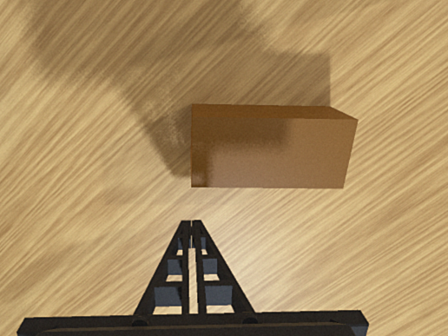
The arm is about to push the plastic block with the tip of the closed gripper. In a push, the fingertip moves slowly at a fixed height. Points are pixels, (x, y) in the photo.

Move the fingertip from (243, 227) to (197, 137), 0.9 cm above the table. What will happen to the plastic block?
It slides, and turns clockwise by about 30° (seen from above).
